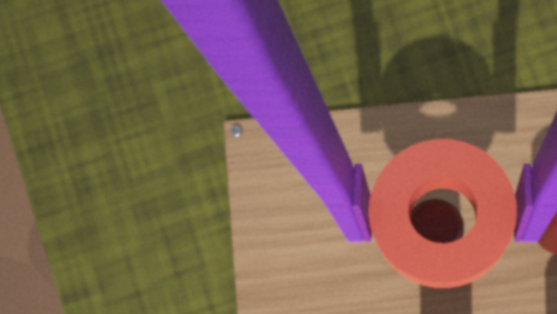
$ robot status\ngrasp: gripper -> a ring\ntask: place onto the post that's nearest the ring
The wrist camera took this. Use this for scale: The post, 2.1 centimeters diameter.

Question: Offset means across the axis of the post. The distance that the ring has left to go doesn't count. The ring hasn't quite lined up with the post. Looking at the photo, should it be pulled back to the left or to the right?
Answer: It should be pulled back to the left.
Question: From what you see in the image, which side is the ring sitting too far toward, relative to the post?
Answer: The right
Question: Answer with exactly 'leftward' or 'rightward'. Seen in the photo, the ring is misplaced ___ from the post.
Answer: rightward
